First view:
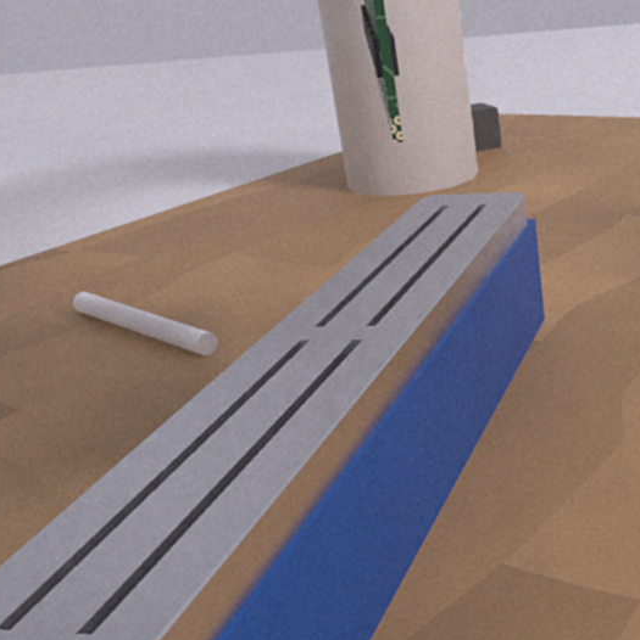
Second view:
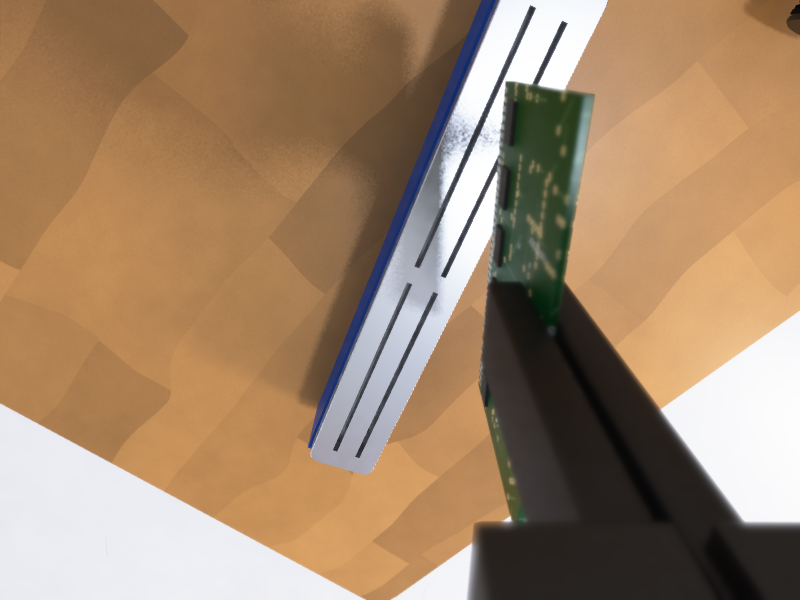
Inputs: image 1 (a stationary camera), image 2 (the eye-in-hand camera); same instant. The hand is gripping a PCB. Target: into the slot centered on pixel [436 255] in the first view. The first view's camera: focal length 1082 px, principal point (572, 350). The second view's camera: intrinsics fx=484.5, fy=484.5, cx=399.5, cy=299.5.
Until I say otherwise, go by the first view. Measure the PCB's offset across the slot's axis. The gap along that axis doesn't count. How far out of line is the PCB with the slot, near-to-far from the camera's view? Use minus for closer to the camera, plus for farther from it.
-17.3 mm
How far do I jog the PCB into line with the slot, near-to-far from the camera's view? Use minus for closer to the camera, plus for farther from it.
+17.3 mm
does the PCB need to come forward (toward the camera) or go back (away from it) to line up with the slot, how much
back, 17.3 mm
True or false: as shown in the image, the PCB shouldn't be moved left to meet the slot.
True
